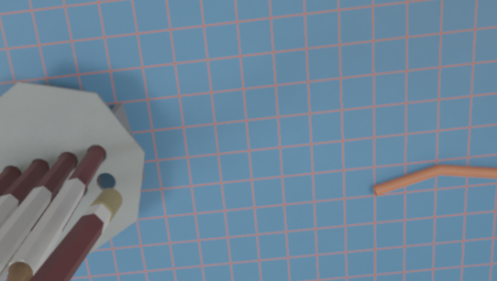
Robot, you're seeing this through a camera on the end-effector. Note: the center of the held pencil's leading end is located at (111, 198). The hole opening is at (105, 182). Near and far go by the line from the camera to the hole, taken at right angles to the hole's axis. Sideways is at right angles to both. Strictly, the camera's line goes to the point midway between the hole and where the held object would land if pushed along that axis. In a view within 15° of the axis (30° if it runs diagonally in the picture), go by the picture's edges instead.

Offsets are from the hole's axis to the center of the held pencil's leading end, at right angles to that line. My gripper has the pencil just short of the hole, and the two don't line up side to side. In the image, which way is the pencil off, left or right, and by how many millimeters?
Right, 4.3 mm

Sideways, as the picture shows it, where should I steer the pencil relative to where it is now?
Further left

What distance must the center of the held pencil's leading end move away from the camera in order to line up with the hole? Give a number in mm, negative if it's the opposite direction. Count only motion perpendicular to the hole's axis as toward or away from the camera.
+22.3

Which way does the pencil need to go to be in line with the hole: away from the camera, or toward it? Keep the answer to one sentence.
It needs to go away from the camera.

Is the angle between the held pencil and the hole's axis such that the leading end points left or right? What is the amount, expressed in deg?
right, 5 deg
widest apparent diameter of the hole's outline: 19 px
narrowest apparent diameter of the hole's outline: 18 px
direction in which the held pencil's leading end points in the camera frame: [0.10, -0.36, 0.93]
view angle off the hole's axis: 22 deg
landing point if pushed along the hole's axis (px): (138, 140)
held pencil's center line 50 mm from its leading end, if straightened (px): (74, 279)
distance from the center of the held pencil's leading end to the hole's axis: 22.7 mm
